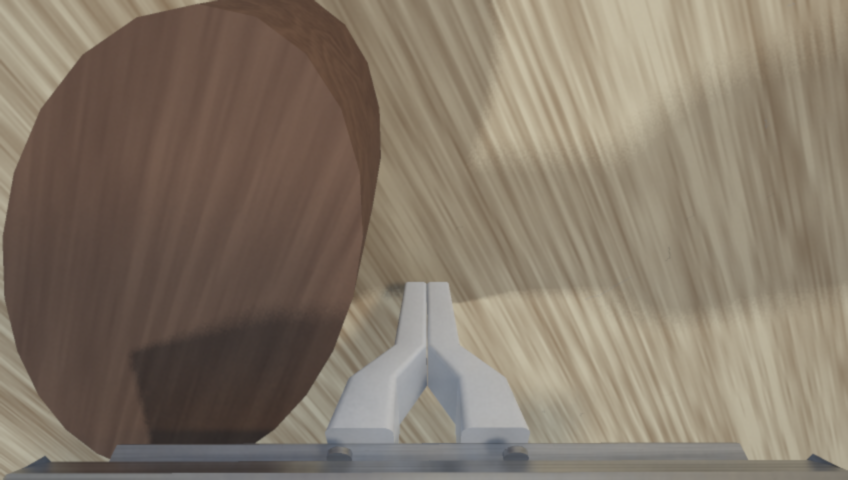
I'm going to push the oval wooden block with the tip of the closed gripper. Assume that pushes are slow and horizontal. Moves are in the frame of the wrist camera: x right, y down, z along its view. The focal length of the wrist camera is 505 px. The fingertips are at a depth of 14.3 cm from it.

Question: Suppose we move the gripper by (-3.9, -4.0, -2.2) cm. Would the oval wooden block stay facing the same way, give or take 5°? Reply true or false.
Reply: false

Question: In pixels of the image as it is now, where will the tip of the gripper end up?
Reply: (266, 152)

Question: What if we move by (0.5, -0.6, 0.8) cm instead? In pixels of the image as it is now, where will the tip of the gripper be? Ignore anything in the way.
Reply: (442, 281)

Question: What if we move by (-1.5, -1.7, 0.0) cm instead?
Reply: (373, 245)

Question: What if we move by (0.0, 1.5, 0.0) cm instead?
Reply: (426, 357)

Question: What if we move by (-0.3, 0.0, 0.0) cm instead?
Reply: (417, 305)

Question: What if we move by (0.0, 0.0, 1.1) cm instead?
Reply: (426, 301)
